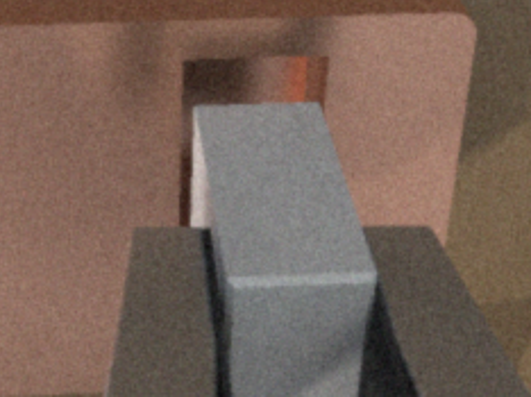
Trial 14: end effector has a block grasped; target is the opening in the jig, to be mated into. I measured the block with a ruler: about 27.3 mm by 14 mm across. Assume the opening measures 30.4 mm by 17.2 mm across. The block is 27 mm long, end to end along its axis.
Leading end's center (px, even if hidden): (250, 194)
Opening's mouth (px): (250, 160)
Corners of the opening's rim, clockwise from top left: (182, 60), (328, 55), (311, 251), (178, 256)
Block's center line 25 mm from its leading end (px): (290, 369)
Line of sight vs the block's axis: 43 deg
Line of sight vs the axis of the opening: 41 deg
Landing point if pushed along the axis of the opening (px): (242, 158)
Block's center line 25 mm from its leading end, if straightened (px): (289, 369)
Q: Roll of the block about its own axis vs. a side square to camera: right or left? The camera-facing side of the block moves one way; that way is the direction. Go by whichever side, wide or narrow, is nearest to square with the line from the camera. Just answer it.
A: Right
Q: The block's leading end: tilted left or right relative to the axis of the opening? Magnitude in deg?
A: 0 deg
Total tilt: 0 deg
